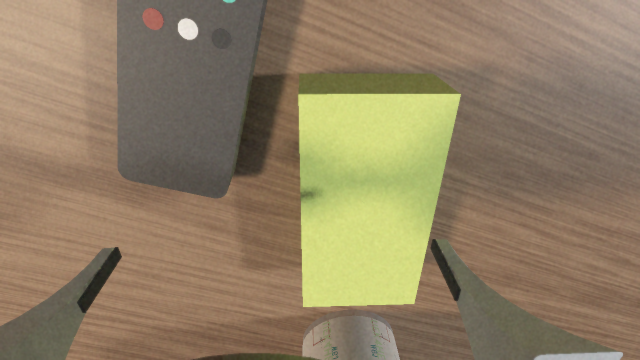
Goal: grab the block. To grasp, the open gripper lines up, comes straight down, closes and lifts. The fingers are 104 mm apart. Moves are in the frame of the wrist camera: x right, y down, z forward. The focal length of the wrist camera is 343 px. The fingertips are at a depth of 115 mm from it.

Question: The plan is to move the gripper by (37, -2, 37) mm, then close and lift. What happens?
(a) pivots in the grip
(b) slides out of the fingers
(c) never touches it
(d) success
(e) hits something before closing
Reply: c
